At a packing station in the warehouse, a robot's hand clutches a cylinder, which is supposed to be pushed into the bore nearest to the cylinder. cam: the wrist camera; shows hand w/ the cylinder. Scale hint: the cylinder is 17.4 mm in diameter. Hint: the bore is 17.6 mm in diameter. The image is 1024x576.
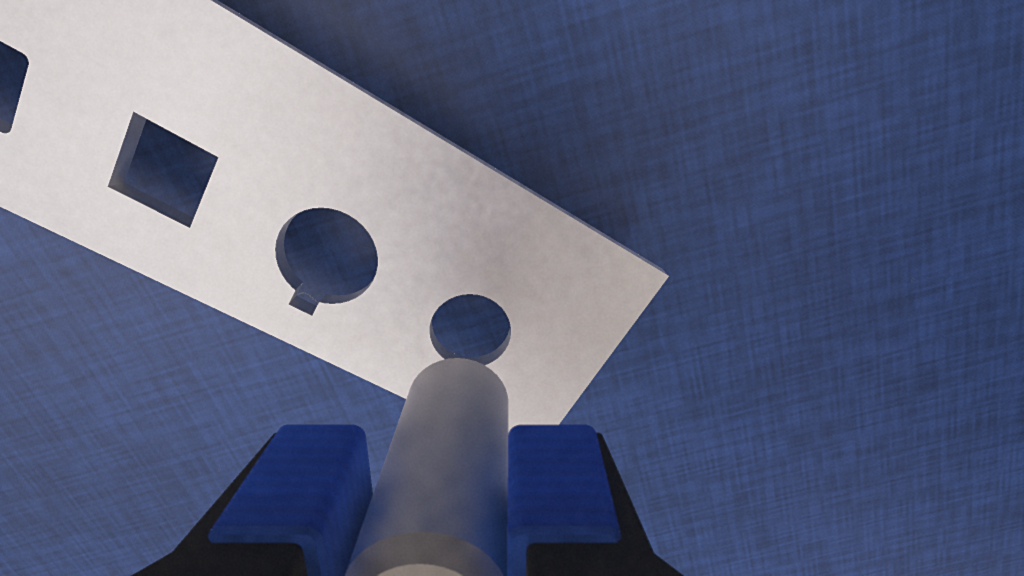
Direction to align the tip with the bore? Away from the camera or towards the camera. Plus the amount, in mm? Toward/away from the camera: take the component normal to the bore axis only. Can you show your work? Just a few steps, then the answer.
Tip at (459, 397), bore at (470, 331)
Gap along the axis ≈ 22.7 mm
Pushed straight in, it lands at (465, 339)
Its miss has a component of 7.8 px away from the camera
Scale that way ≈ 4.17 px/mm
Offset = 7.8 / 4.17 = 1.9 mm
Answer: 1.9 mm towards
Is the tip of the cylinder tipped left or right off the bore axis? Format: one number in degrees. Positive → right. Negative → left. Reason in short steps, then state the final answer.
Tip at (459, 397)
30 mm back along its center line: (437, 526)
If it were straight, that would be at (445, 531)
The difference has a component of 8.5 px left
At about 8.19 px/mm, that's 8.5 / 8.19 = 1.0 mm
Its rear end leans asin(1.0 / 30) = 2° that way, so its tip points right
Answer: 2
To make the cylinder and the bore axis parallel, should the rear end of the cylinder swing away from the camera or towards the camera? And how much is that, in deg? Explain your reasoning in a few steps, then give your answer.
If it were straight, the cylinder would be seen about 33° from end-on
It's seen about 31° from end-on
Its rear end leans 33 - 31 = 2° towards the camera, so its tip points away from the camera
Answer: 2° away
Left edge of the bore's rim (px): (429, 328)
